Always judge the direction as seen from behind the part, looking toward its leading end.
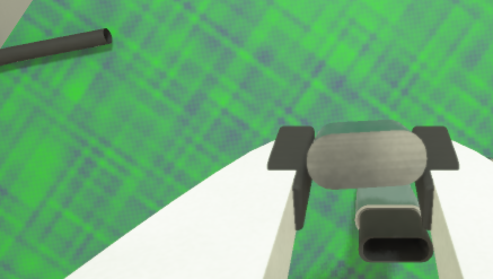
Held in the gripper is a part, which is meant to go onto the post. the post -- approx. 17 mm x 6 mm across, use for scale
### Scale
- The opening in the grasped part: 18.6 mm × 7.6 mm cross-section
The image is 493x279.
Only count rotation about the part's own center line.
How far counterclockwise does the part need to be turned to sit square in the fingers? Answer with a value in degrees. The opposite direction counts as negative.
-3
